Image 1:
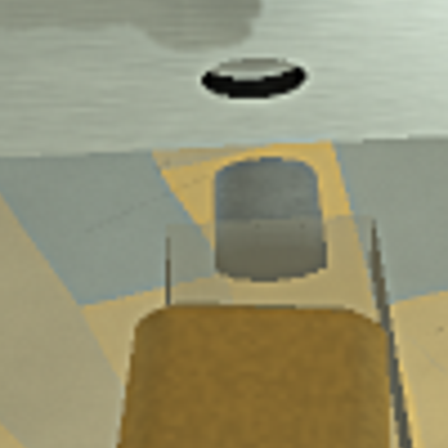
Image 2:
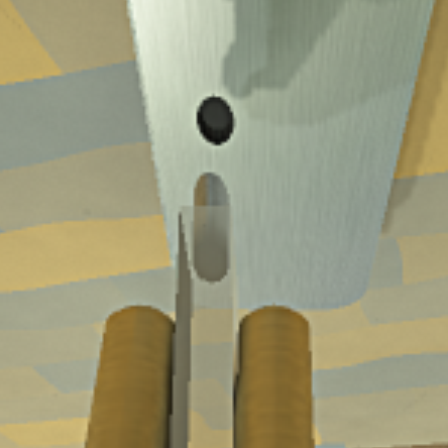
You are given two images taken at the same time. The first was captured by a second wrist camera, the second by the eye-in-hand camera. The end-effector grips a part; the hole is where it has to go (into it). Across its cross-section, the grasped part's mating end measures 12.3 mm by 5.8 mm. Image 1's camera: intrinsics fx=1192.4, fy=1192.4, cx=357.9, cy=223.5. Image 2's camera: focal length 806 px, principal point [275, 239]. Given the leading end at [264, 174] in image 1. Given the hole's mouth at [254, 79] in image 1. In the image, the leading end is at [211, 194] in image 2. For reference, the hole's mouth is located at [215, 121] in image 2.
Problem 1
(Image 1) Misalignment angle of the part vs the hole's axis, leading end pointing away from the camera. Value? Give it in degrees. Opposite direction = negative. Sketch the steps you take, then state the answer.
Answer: If it were straight, the part would be seen about 47° from end-on
It's seen about 45° from end-on
Its rear end leans 47 - 45 = 2° toward the camera, so its leading end points away from the camera
Answer: 2
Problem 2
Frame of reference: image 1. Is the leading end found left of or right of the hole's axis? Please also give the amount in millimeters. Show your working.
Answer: Leading end at [264, 174], hole at [254, 79]
Gap along the axis ≈ 16.5 mm
Pushed straight in, it lands at [253, 79]
Its miss has a component of 1.0 px left
Scale that way ≈ 7.96 px/mm
Offset = 1.0 / 7.96 = 0.1 mm
Answer: left, 0.1 mm
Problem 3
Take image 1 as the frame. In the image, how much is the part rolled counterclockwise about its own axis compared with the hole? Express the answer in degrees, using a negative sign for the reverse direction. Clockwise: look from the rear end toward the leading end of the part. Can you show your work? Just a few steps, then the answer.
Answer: Across its leading end, its midline runs from [215, 177] to [313, 172]
Matched to the hole, that would run from [215, 176] to [313, 173]
So it's rolled about 1° counterclockwise
Answer: 1
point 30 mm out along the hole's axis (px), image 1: [276, 263]
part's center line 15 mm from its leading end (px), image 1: [273, 271]
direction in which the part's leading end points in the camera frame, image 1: [-0.11, -0.73, 0.68]
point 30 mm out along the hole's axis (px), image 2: [207, 261]
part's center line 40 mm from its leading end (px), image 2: [208, 416]
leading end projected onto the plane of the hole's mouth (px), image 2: [215, 120]
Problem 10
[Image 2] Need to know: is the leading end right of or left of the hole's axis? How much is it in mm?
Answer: left, 0.1 mm
